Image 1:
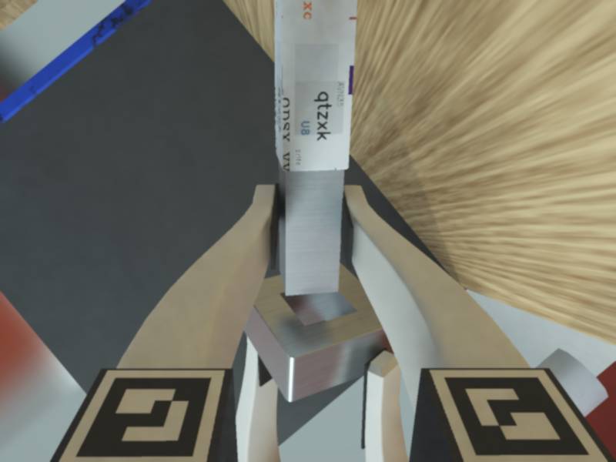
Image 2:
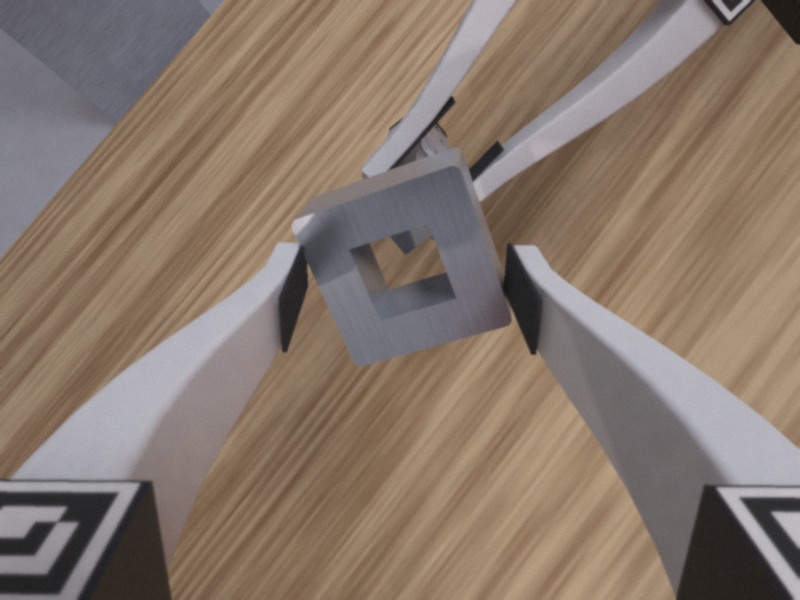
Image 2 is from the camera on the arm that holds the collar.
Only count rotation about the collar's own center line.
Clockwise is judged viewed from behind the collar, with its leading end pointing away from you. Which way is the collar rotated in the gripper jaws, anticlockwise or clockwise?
Anticlockwise
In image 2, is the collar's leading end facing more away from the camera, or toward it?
Away
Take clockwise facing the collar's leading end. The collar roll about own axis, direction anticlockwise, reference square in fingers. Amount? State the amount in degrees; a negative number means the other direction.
-22
